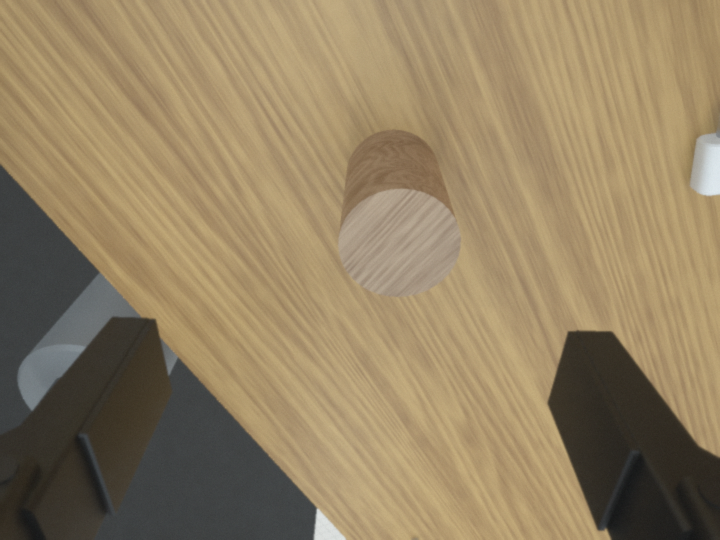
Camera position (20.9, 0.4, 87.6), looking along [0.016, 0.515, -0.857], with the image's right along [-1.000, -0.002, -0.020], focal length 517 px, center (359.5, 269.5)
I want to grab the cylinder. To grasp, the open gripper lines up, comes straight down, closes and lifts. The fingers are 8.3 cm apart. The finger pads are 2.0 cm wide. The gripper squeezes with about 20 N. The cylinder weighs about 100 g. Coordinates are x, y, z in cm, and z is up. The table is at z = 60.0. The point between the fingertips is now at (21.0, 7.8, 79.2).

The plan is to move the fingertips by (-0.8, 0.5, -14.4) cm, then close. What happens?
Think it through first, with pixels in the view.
Open fingertips: (292, 157) and (474, 162)
Their height above the table: 4.8 cm
Way in: clear.
The fingers overlap it by 3.5 cm from their tips.
They meet a corner or a slope.
That's too steep for friction to hold.
Answer: It slips out as the fingers close.

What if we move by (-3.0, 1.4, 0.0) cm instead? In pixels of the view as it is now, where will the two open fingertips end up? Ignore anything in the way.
(307, 405) and (676, 416)

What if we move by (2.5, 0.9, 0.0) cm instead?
(59, 387) and (432, 398)

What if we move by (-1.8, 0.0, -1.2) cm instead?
(261, 323) and (620, 333)
